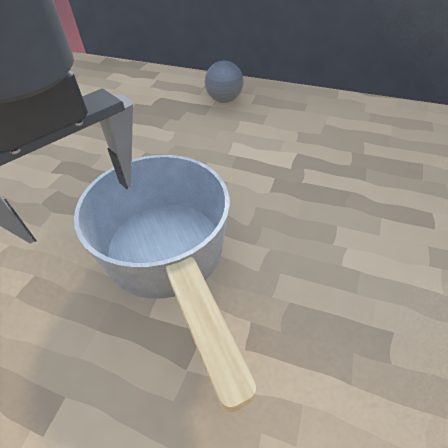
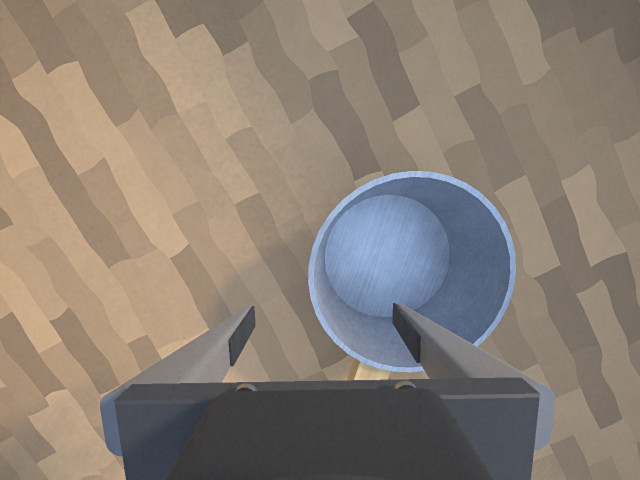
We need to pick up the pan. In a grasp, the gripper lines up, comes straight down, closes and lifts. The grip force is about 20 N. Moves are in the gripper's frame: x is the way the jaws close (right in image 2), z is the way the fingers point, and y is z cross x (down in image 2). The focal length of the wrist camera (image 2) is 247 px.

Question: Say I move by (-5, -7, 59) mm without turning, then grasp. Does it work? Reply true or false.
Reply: true

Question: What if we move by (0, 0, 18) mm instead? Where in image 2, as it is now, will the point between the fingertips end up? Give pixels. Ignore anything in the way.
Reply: (323, 300)

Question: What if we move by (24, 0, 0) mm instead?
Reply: (374, 313)

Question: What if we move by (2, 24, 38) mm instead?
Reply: (326, 324)

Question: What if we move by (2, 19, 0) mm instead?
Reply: (328, 351)

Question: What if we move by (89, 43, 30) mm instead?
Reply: (469, 356)

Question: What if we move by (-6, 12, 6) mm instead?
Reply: (311, 331)

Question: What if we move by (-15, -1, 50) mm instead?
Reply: (300, 281)

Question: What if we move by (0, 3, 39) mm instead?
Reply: (323, 292)
